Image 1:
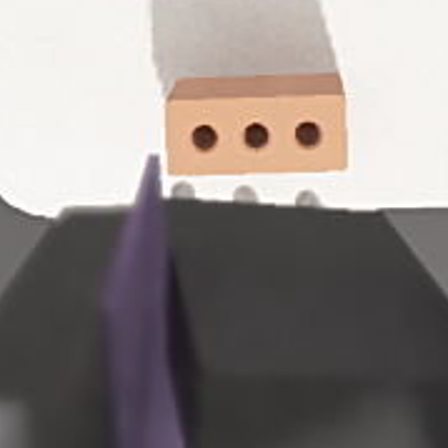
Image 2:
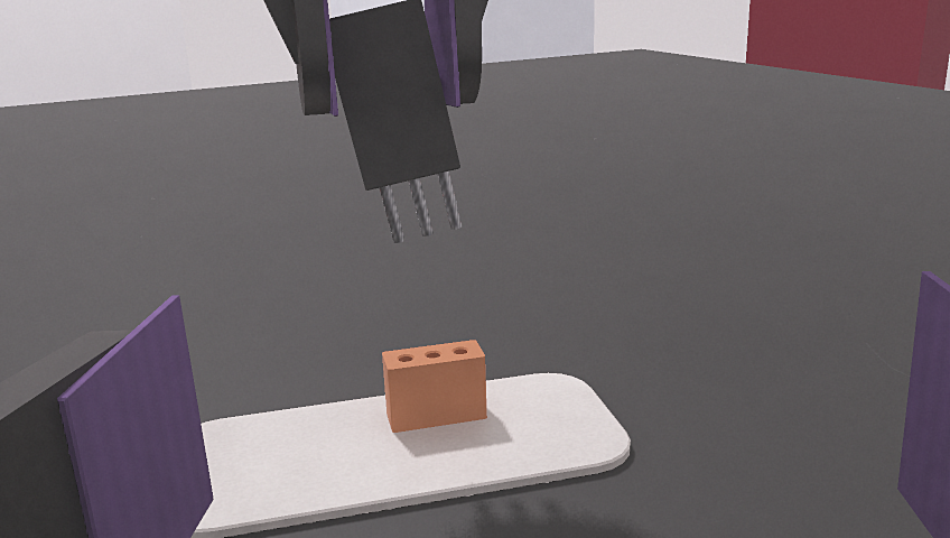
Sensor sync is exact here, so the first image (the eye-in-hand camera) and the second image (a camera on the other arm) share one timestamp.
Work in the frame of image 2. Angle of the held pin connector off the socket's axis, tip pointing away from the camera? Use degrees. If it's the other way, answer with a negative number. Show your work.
If it were straight, the held pin connector would be seen about 73° from end-on
It's seen about 74° from end-on
Its tail end leans 74 - 73 = 1° further from the camera, so its tip points nearer to the camera
Answer: -1
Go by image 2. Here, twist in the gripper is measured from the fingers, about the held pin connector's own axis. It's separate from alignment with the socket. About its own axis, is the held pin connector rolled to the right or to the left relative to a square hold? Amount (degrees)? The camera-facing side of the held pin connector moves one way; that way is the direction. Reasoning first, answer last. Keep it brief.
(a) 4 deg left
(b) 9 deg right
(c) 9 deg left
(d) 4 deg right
Across its tip, its midline runs from (394, 242) to (461, 226)
Square in the fingers, that would run from (394, 243) to (460, 224)
So it's rolled about 9° to the left
Answer: c
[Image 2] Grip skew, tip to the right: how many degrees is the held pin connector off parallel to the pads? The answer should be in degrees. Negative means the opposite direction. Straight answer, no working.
+10
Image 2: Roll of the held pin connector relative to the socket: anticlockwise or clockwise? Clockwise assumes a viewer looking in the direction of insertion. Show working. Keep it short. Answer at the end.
Across its tip, its midline runs from (394, 242) to (461, 226)
Matched to the socket, that would run from (394, 243) to (460, 224)
So it's rolled about 9° clockwise
Answer: Clockwise
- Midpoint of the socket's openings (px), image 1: (255, 136)
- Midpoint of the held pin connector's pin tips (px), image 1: (244, 196)
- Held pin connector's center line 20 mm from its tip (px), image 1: (288, 291)
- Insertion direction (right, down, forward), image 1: [0.06, -0.21, 0.98]
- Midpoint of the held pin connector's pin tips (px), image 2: (427, 234)
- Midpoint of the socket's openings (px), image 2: (433, 354)
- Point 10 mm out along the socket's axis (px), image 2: (430, 303)
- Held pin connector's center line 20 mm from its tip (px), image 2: (399, 121)
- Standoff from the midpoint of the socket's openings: 22.9 mm
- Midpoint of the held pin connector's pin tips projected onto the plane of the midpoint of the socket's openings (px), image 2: (434, 354)
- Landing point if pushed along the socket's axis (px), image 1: (253, 135)
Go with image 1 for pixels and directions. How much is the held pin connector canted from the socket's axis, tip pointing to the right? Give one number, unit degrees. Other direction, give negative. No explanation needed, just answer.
-10
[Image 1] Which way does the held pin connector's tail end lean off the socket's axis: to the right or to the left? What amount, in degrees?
10 deg right
